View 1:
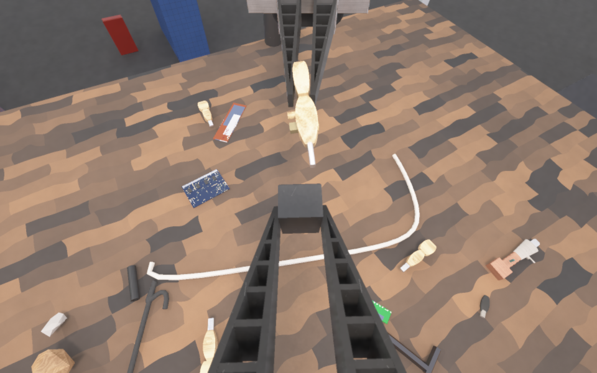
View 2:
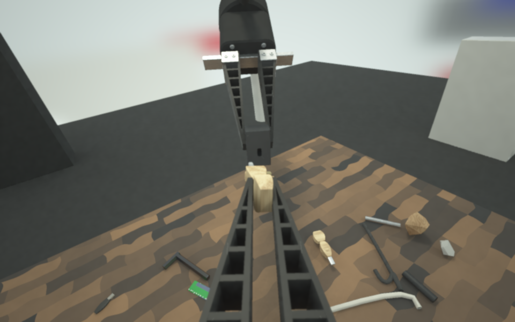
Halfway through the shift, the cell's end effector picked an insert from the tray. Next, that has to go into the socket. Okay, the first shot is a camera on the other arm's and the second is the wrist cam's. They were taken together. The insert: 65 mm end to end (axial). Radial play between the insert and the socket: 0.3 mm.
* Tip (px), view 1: (312, 166)
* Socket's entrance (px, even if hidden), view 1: (298, 197)
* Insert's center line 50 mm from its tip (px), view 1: (302, 88)
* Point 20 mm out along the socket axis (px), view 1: (297, 164)
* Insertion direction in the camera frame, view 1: [0.02, 0.92, -0.38]
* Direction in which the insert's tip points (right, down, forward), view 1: [0.11, 0.97, -0.22]
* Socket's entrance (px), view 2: (259, 152)
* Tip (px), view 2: (250, 166)
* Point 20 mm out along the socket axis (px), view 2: (261, 162)
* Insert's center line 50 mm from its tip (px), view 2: (261, 190)
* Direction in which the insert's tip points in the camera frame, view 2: [-0.15, -0.24, 0.96]
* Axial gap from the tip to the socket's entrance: 20 mm
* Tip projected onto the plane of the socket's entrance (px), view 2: (249, 156)
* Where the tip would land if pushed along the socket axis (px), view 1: (314, 198)
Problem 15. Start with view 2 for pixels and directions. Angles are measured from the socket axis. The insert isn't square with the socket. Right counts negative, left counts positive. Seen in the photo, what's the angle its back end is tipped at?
-6°
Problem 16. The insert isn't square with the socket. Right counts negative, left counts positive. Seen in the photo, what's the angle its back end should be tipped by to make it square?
6°
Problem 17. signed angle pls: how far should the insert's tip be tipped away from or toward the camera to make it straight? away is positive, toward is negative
-9°
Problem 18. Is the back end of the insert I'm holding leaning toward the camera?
Yes.
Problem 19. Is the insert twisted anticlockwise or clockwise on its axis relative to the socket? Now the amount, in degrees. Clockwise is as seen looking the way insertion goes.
Hard to tell from this view: somewhere between 17 degrees clockwise and 15 degrees anticlockwise. I'd look again from closer, or from another side.
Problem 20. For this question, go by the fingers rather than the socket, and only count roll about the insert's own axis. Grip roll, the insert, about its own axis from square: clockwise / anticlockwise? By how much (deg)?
Unclear from this view: probably between 15 degrees clockwise and 17 degrees anticlockwise. A closer look or another angle would help.
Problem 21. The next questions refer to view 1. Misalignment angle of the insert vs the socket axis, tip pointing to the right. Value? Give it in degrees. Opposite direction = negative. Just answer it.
+5
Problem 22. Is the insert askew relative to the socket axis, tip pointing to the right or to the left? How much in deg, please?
Right, 5 degrees
